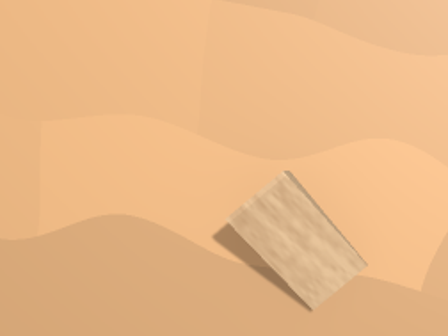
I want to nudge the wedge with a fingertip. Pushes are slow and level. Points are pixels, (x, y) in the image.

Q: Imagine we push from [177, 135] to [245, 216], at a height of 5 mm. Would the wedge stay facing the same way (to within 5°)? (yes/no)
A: no
